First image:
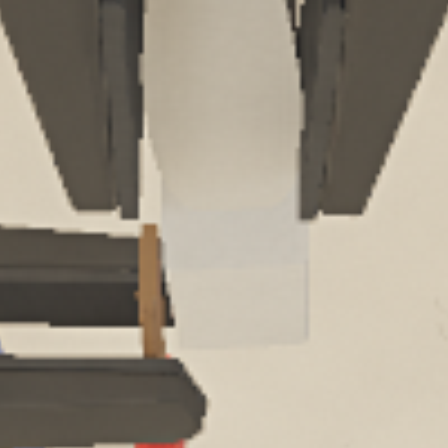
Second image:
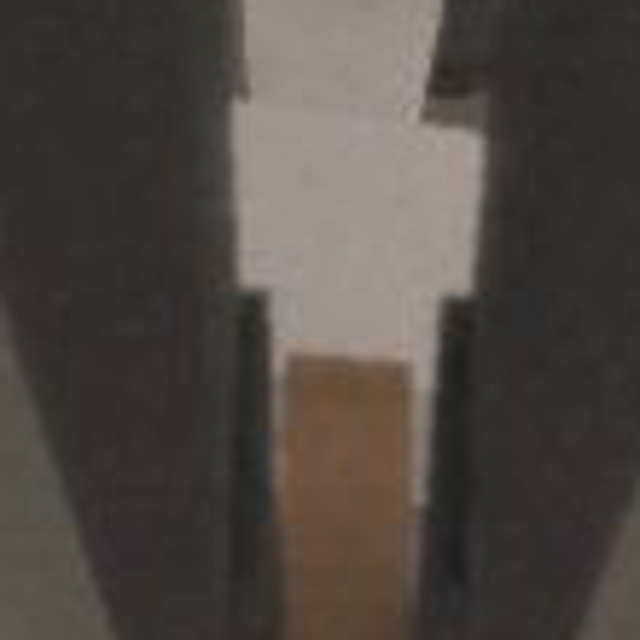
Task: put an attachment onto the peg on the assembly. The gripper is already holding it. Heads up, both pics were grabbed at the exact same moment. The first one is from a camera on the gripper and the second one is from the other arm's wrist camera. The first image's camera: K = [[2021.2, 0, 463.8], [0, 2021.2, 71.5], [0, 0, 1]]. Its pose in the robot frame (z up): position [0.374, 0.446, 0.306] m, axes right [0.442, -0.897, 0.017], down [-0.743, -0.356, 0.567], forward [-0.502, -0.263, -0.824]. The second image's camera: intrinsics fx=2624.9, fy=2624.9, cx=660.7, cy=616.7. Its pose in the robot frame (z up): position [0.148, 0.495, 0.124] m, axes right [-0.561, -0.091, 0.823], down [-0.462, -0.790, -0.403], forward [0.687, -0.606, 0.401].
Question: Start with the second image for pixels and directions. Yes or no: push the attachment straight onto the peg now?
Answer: No. Tilt the attachment's back end 2 deg away from the viewer, pivoting on its leading end. Turn it 3 deg clockwise, as seen from its back end. Shift the attachment 0.9 mm to the right and 7.8 mm toward the viewer. Then guide it straight on.

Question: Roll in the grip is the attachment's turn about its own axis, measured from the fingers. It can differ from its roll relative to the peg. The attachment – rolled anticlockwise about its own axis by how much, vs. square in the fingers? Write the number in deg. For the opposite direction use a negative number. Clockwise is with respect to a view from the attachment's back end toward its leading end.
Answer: 3
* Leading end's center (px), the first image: (240, 255)
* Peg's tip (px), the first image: (148, 262)
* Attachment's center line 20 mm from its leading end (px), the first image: (233, 169)
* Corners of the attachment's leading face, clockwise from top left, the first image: (174, 168), (300, 163), (309, 344), (178, 352)
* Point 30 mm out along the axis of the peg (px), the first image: (137, 122)
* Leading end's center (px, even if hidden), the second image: (330, 442)
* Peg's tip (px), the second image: (348, 365)
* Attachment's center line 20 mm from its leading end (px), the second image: (338, 187)
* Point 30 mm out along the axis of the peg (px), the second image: (351, 4)
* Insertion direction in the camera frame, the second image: [0.06, 0.80, -0.59]
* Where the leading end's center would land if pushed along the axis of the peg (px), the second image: (330, 455)
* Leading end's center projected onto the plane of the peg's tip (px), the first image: (240, 259)
